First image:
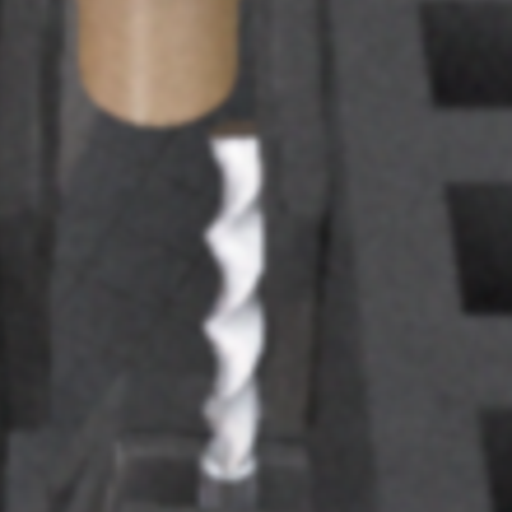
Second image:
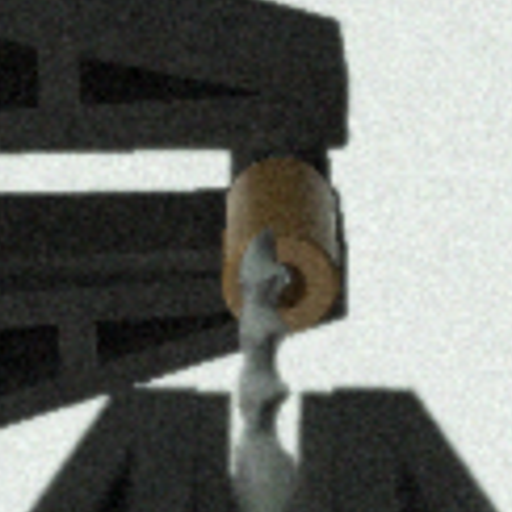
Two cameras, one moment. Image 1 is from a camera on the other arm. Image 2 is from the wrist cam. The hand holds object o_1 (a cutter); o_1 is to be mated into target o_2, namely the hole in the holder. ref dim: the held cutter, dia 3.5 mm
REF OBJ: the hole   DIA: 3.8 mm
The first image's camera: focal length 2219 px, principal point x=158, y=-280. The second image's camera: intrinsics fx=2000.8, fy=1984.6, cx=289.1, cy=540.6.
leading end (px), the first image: x=240, y=131
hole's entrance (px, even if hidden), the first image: x=158, y=69
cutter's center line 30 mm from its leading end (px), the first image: x=229, y=442
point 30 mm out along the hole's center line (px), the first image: x=158, y=392
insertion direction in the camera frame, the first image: [0.00, -0.78, -0.63]
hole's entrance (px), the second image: x=281, y=286
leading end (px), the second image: x=265, y=249
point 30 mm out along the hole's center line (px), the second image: x=284, y=490
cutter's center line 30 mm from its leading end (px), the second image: x=264, y=456
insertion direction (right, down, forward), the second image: [-0.01, -0.52, 0.85]
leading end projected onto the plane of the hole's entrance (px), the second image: x=265, y=228
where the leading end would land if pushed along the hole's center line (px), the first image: x=241, y=84

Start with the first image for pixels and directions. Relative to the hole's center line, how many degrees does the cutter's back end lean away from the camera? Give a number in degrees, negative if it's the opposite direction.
0

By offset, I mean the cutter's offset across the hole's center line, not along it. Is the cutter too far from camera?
No

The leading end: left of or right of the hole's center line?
right

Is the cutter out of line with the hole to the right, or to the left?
right
